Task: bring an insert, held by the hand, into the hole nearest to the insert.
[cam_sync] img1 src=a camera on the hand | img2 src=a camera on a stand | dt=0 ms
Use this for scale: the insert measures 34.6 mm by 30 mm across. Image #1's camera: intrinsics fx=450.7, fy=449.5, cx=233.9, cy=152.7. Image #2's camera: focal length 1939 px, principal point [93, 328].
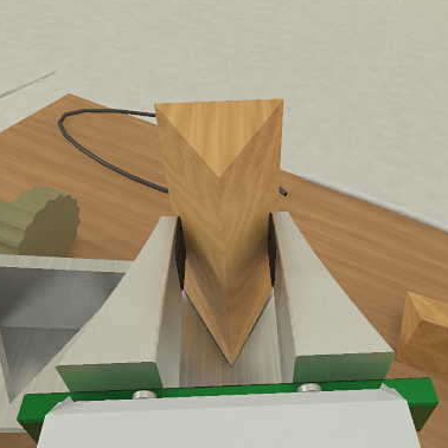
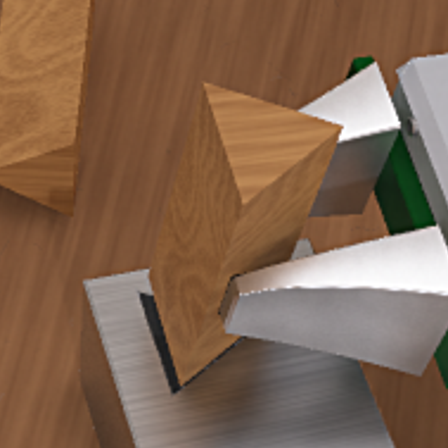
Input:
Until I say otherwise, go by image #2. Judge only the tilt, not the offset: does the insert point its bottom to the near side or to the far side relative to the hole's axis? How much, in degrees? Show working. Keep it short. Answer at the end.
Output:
Bottom at [199, 324]
50 mm back along its center line: [233, 225]
If it were straight, that would be at [212, 204]
The difference has a component of 16.9 px to the near side
At about 3.08 px/mm, that's 16.9 / 3.08 = 5.5 mm
Its back end leans asin(5.5 / 50) = 6° that way, so its bottom points to the far side
Final answer: 6° to the far side
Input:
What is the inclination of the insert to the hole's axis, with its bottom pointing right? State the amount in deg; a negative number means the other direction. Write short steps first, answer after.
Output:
Bottom at [199, 324]
50 mm back along its center line: [233, 225]
If it were straight, that would be at [212, 204]
The difference has a component of 22.8 px right
At about 4.02 px/mm, that's 22.8 / 4.02 = 5.7 mm
Its back end leans asin(5.7 / 50) = 7° that way, so its bottom points left
Final answer: -7
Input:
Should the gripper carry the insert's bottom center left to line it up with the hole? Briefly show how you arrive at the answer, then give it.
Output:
Bottom at [199, 324], hole at [192, 333]
Gap along the axis ≈ 3.6 mm
Pushed straight in, it lands at [198, 332]
Its miss has a component of 6.2 px right
Scale that way ≈ 3.68 px/mm
Offset = 6.2 / 3.68 = 1.7 mm
Final answer: Yes
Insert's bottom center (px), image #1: [230, 312]
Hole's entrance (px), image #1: [229, 314]
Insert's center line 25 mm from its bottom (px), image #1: [227, 273]
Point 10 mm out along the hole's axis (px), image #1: [232, 298]
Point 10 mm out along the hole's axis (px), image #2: [194, 311]
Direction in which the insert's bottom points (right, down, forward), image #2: [-0.12, 0.49, 0.86]
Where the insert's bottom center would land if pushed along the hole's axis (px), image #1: [229, 318]
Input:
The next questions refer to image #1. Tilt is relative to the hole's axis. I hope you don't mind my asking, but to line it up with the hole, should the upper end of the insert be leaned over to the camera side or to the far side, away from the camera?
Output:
Far side
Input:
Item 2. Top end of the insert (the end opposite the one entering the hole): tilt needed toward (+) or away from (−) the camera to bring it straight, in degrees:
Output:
-5°
